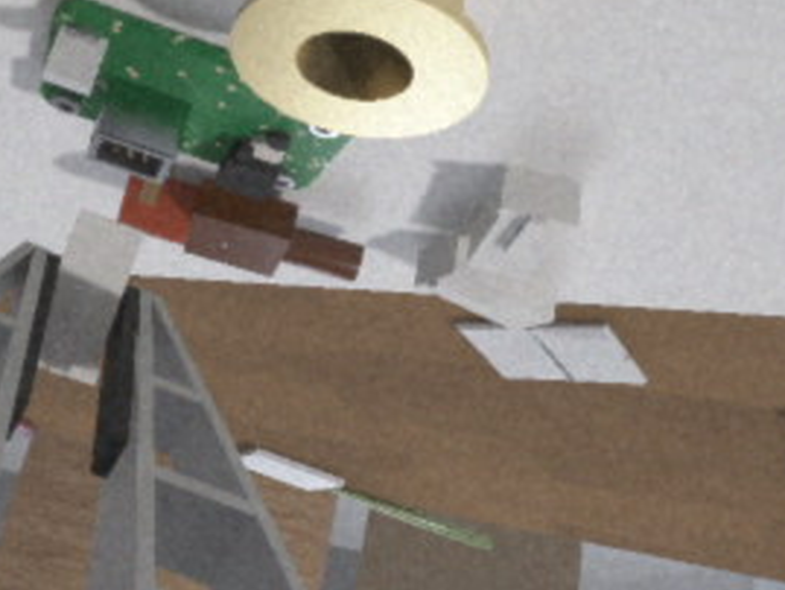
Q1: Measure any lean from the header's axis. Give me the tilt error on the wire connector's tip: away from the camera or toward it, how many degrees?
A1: Toward the camera, 21°
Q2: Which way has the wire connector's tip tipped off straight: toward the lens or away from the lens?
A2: Toward the lens, by 21°.
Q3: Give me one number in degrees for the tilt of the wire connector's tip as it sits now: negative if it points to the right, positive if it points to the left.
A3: -2°
